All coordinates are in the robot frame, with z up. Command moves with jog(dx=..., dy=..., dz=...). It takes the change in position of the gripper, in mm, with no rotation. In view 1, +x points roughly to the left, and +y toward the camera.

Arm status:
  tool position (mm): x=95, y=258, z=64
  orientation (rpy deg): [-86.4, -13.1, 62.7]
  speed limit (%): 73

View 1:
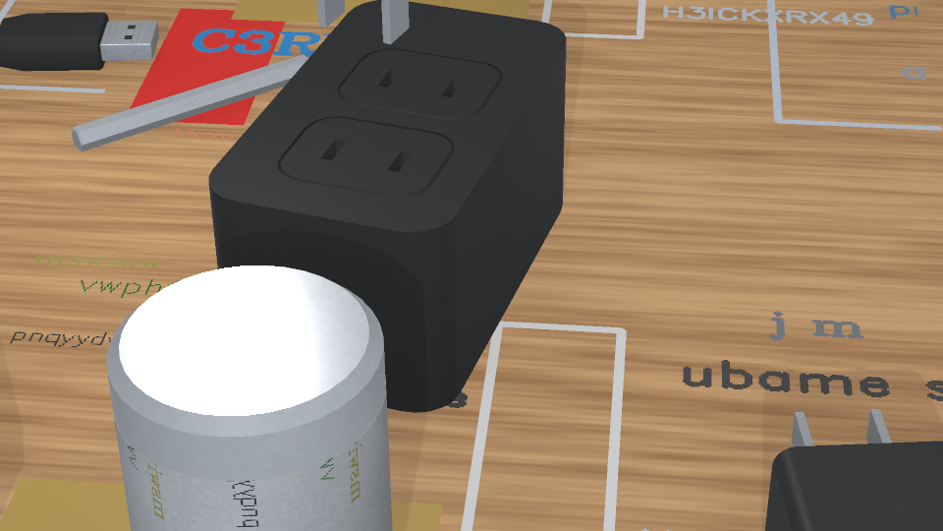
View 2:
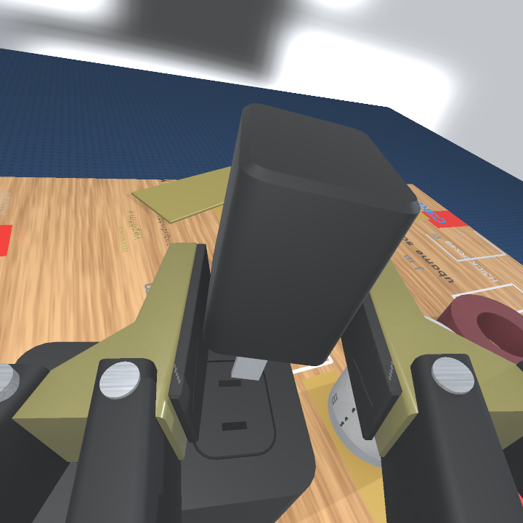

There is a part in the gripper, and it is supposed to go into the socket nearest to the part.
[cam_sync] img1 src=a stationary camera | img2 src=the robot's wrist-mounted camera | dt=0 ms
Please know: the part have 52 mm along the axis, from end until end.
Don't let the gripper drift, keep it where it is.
jog(dx=0, dy=0, dz=0)
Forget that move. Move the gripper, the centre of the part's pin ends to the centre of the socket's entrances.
jog(dx=1, dy=1, dz=-25)
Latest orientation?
[-86.4, -13.1, 62.7]
